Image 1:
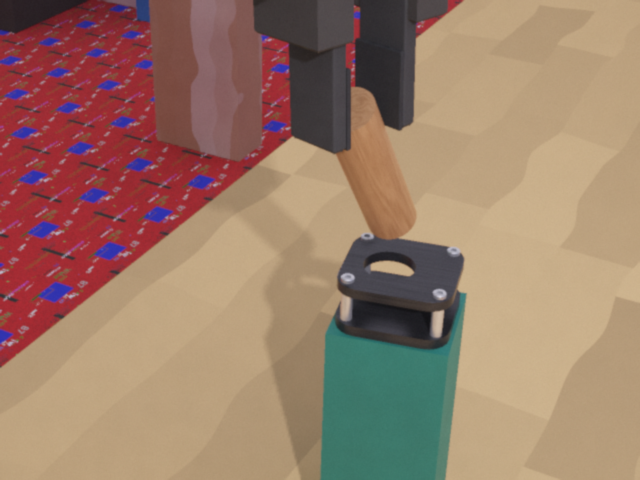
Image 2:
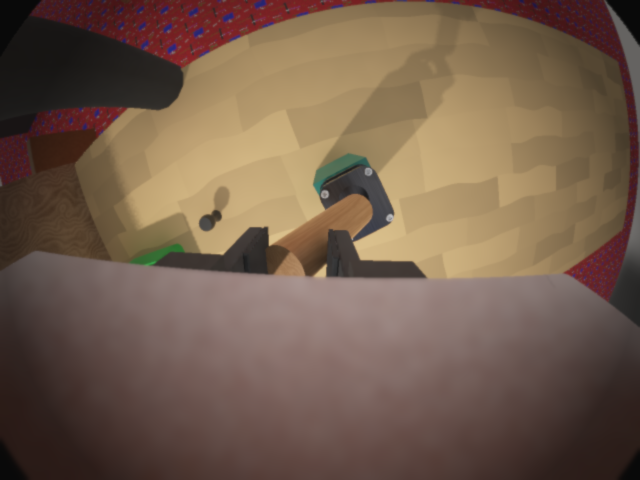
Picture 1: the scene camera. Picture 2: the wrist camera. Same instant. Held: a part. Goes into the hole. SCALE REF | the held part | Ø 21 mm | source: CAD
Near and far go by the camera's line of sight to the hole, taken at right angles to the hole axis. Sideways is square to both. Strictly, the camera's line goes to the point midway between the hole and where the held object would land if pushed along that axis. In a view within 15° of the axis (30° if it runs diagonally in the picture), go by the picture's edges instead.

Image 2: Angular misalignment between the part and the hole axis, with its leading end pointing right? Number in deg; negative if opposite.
+29
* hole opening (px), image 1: (389, 265)
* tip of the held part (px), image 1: (391, 217)
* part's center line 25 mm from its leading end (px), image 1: (378, 184)
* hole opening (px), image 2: (354, 200)
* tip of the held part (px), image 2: (356, 210)
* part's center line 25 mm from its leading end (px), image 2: (339, 224)
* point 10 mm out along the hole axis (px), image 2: (356, 203)
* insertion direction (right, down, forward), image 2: [-0.01, -0.41, 0.91]
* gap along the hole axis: 24.5 mm
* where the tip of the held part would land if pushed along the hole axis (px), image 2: (352, 201)
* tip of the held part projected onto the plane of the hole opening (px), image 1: (388, 267)
